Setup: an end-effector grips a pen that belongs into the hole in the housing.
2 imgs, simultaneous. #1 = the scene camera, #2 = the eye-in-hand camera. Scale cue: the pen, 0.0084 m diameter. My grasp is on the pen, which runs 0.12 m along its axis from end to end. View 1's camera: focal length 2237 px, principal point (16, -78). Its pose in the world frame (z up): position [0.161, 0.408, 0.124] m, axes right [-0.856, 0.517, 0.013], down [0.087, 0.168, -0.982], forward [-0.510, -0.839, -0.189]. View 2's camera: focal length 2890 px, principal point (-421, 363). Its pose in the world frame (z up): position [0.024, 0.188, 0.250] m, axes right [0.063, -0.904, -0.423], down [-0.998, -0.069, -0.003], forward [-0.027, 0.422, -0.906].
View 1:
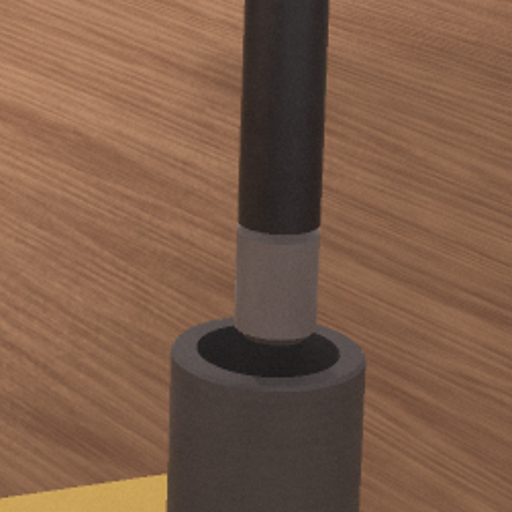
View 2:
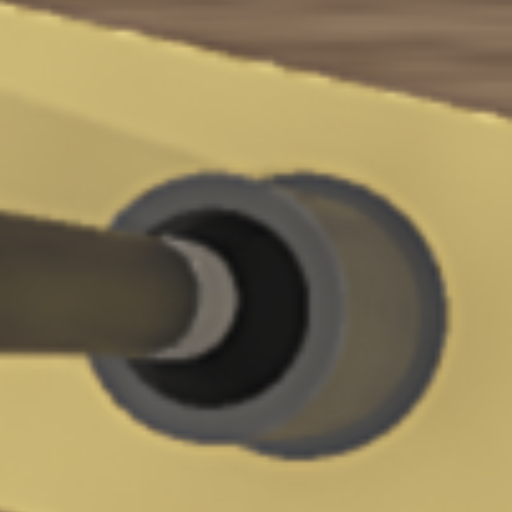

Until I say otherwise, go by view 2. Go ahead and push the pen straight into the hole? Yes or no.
Yes. It's lined up and straight, so push it straight in.
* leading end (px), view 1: (274, 334)
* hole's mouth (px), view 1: (267, 349)
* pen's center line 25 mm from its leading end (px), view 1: (283, 96)
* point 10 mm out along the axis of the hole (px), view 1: (271, 256)
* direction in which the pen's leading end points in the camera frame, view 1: [-0.01, 0.98, 0.19]
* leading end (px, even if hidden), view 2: (180, 300)
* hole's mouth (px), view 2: (209, 308)
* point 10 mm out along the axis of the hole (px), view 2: (177, 305)
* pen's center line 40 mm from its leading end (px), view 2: (25, 285)
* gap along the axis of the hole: 2.3 mm
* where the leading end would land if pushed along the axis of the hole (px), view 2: (188, 300)
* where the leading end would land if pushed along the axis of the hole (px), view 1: (273, 355)

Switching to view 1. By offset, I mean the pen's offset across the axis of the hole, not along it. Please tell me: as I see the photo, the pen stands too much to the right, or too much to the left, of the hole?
Too much to the right

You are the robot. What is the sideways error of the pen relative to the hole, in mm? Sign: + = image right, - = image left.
+0.6 mm
